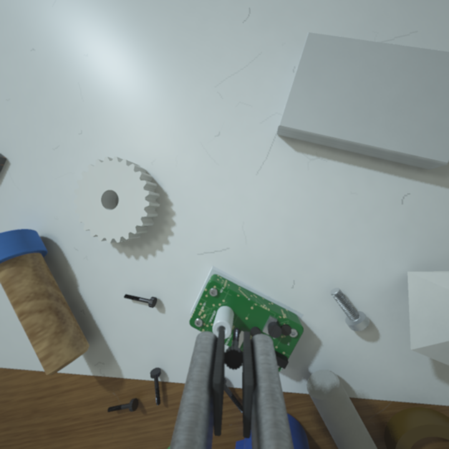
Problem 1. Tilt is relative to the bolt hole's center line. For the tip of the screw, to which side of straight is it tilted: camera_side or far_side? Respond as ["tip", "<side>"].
["tip", "far_side"]
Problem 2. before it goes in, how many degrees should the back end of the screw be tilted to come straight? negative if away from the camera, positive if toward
-9°
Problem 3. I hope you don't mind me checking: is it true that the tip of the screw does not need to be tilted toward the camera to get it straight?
No
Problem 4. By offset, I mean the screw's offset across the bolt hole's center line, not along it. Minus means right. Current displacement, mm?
-7.2 mm
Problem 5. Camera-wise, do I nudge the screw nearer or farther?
farther
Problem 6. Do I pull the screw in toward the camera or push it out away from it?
Push it out away from the camera, 3.6 mm.
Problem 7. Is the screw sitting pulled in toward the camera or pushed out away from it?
Pulled in toward the camera, 3.6 mm.
